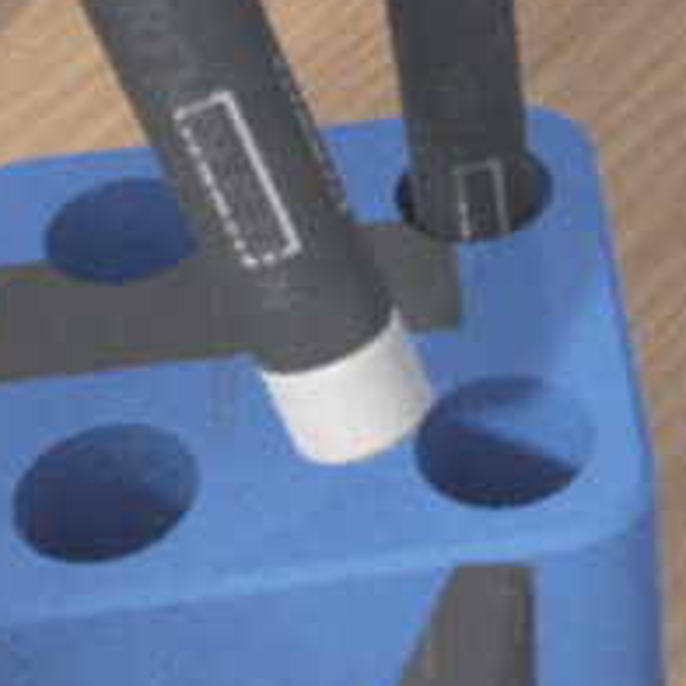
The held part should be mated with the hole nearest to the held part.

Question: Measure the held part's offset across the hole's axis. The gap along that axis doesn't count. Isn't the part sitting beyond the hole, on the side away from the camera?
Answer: No
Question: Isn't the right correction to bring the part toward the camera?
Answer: No
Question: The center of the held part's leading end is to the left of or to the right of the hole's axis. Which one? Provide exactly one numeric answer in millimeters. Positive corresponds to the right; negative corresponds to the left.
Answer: -13.6
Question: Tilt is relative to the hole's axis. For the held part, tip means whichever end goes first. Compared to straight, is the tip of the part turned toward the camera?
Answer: Yes
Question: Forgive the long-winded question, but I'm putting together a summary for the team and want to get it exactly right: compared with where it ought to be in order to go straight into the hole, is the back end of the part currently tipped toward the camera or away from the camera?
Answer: Away
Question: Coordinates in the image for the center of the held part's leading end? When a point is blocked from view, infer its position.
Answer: [367, 424]
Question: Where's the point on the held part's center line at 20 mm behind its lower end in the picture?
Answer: [290, 257]
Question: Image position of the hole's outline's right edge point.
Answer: [593, 425]
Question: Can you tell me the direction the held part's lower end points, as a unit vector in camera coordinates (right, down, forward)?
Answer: [0.28, 0.81, 0.51]
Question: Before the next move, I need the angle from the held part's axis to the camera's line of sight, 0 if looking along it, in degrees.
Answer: 61
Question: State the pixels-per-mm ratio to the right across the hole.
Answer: 9.4
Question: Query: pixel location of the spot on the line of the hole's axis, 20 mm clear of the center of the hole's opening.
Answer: [487, 305]
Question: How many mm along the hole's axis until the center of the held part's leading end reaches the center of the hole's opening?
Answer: 10.7 mm
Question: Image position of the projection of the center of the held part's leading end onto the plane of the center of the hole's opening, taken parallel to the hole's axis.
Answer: [381, 494]
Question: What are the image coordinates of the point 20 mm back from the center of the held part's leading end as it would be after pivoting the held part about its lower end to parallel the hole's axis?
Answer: [338, 279]
